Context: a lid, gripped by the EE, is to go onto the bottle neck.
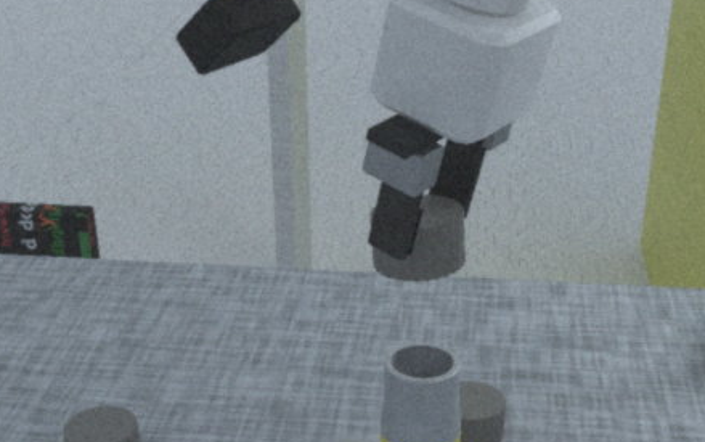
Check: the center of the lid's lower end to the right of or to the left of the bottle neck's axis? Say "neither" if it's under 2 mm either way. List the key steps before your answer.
Leading end at (419, 262), bottle neck at (422, 361)
Gap along the axis ≈ 56.5 mm
Pushed straight on, it lands at (416, 359)
Its miss has a component of 5.6 px to the left
Scale that way ≈ 1.93 px/mm
Offset = 5.6 / 1.93 = 2.9 mm
Answer: Left
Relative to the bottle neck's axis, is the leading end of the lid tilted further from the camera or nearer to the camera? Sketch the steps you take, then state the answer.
If it were straight, the lid would be seen about 64° from end-on
It's seen about 66° from end-on
Its rear end leans 66 - 64 = 2° further from the camera, so its leading end points nearer to the camera
Answer: Nearer
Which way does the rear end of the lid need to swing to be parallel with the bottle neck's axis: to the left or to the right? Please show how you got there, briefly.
Leading end at (419, 262)
10 mm back along its center line: (418, 243)
If it were straight, that would be at (419, 243)
The difference has a component of 1.5 px to the left
At about 2.04 px/mm, that's 1.5 / 2.04 = 0.7 mm
Its rear end leans asin(0.7 / 10) = 4° that way, so its leading end points to the right
Answer: Right
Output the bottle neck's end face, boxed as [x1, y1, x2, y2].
[385, 342, 458, 381]
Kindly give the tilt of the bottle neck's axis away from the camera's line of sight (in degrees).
58°
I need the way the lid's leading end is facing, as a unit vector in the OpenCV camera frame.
[0.07, 0.89, 0.45]
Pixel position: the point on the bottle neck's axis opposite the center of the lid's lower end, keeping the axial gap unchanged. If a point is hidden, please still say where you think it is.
(425, 263)
